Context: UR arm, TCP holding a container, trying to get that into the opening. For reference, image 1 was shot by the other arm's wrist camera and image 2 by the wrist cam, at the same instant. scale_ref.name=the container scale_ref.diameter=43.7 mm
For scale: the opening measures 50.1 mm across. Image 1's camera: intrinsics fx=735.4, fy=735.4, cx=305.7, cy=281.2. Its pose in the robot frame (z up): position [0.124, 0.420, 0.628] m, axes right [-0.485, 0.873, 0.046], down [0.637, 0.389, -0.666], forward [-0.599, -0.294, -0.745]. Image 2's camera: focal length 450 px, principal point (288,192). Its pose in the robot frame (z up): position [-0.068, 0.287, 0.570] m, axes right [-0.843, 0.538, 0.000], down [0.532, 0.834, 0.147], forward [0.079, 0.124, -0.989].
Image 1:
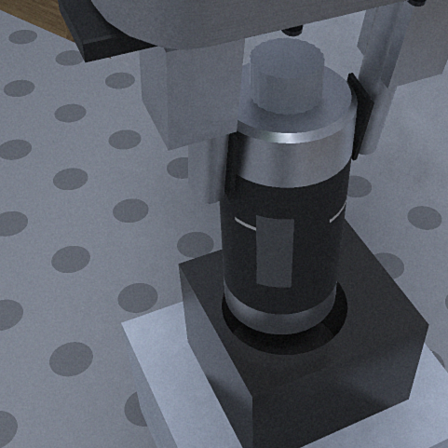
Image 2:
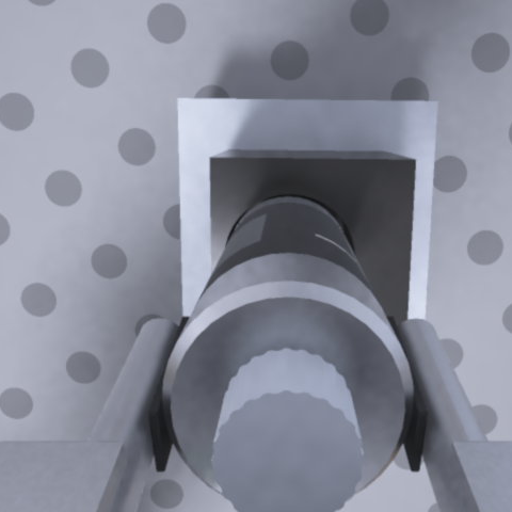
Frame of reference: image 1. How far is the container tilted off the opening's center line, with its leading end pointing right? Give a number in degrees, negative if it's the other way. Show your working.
Leading end at (280,293)
50 mm back along its center line: (283,199)
If it were straight, that would be at (283,199)
The difference has a component of 0.1 px left
At about 2.9 px/mm, that's 0.1 / 2.9 = 0.0 mm
Its tail end leans asin(0.0 / 50) = 0° that way
=> 0

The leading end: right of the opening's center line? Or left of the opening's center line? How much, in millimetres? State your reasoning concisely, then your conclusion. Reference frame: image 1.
Leading end at (280,293), opening at (284,303)
Gap along the axis ≈ 3.3 mm
Pushed straight in, it lands at (280,299)
Its miss has a component of 5.0 px left
Scale that way ≈ 2.51 px/mm
Offset = 5.0 / 2.51 = 2.0 mm
=> 2.0 mm left

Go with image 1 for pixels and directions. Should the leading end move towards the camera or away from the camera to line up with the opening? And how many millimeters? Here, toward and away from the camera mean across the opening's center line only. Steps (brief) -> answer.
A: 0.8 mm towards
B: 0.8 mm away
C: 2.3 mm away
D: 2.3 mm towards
Image 1: leading end at (280,293), opening at (284,303)
Image 2: leading end at (288,253), opening at (289,258)
Let g be the gap along the axis, d the offset away from image 1's camera, and s the offset to the right in image 1
s ≈ -2.0 mm
In image 1 it looks 3.9 mm out along the axis: 0.64 g + 0.77 d = 3.9
In image 2 it looks -1.9 mm out along the axis: 0.29 g - 0.83 d + 0.47 s = -1.9
Solving: g = 3.3 mm, d = 2.3 mm
=> D
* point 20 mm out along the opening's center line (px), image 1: (286,269)
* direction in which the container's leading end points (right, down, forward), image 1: [-0.05, 0.67, 0.75]
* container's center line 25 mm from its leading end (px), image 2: (288,275)
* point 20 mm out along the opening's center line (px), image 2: (289,276)
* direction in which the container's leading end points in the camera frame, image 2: [0.00, -0.15, 0.99]
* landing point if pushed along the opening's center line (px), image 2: (288,251)

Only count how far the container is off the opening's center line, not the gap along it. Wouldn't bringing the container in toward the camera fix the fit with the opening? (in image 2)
No

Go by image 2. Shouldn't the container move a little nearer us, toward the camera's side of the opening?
No
